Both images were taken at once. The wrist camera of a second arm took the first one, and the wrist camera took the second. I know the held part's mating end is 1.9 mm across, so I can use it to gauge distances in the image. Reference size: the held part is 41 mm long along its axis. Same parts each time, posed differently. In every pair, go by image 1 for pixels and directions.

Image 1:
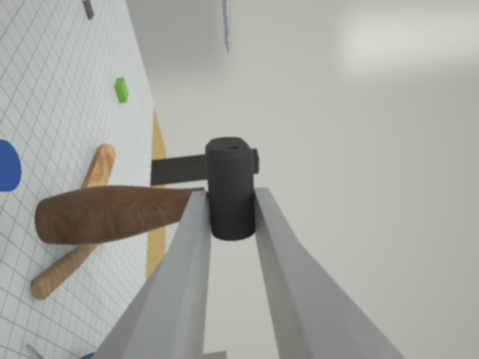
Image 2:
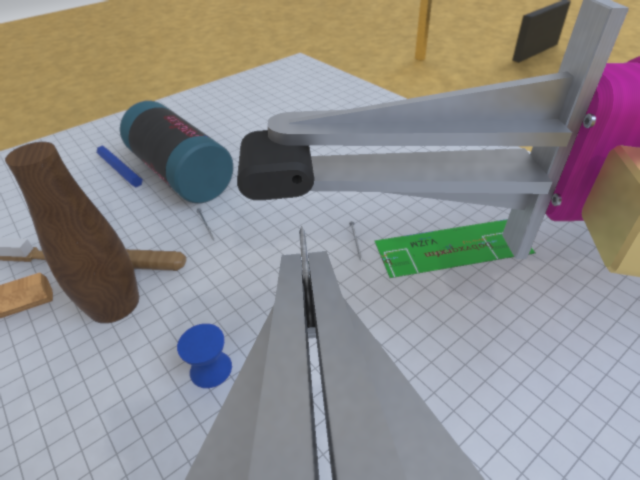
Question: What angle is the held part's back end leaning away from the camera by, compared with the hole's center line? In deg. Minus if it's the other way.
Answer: 0
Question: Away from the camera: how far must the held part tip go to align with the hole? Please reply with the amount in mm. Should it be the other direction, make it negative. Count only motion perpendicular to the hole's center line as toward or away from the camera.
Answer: 0.0

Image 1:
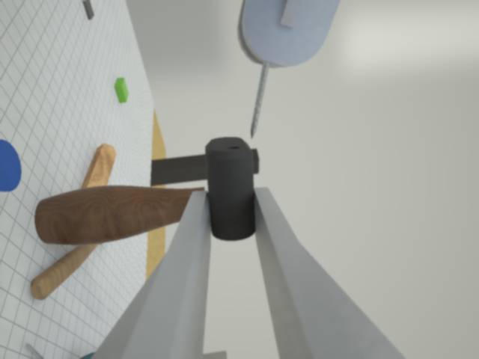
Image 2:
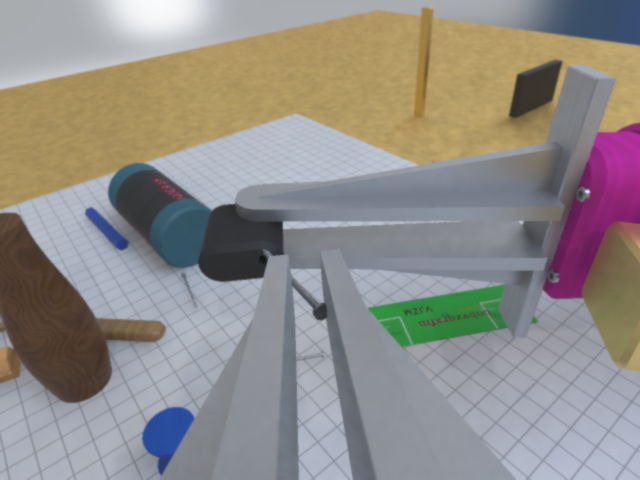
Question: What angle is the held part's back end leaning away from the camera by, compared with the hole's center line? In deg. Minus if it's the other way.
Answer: -22
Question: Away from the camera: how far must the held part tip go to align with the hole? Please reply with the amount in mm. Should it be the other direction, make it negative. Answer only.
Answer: -0.2

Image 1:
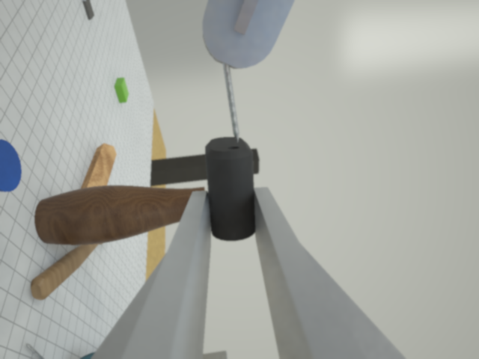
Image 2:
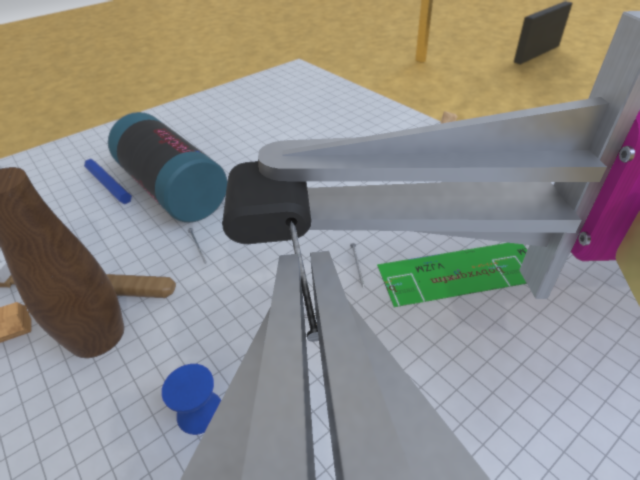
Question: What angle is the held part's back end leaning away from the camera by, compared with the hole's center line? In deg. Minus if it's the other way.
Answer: -6
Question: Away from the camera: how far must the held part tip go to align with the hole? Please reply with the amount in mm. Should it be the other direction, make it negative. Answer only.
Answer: -0.1

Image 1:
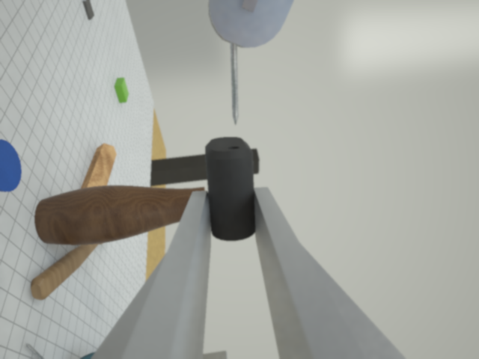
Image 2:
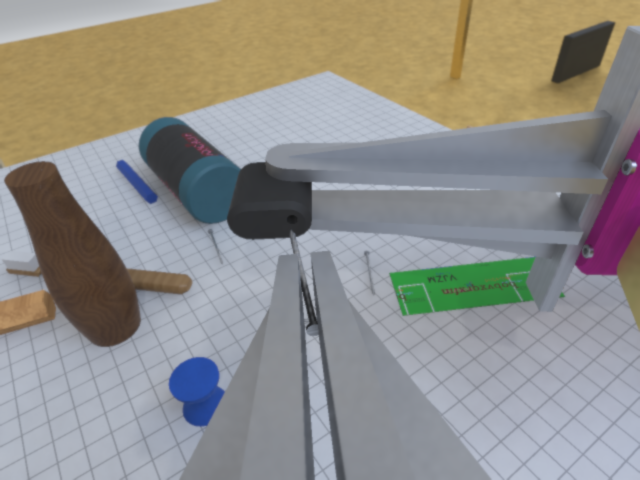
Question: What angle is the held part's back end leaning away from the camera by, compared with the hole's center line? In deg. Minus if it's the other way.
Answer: -10
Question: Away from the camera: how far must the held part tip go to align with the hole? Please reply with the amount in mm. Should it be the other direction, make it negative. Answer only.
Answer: -0.1

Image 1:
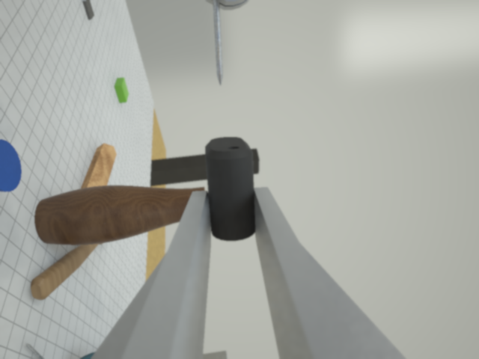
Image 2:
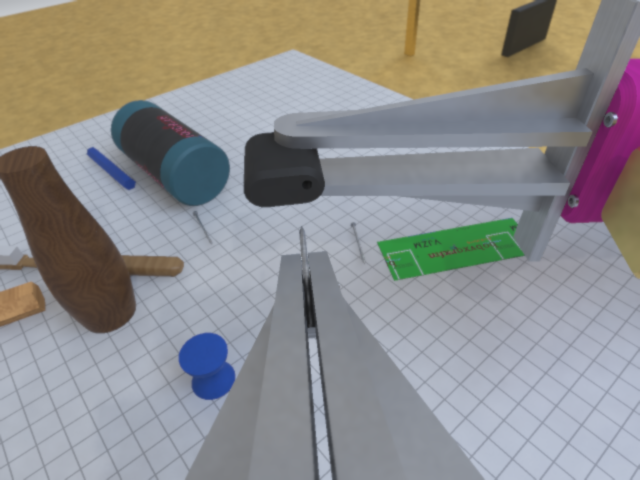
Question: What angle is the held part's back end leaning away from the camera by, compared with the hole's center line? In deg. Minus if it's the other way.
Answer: 1
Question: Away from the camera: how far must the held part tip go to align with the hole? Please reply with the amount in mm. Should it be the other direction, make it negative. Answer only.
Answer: -3.5

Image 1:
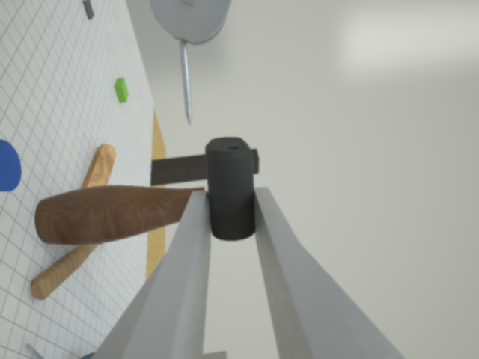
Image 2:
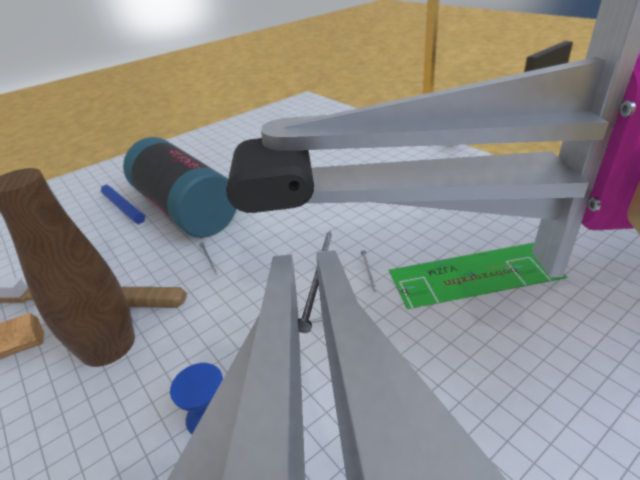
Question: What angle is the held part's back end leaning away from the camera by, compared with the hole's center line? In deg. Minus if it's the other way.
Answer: 15
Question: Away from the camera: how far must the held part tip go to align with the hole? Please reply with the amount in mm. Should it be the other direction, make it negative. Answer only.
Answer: 9.5
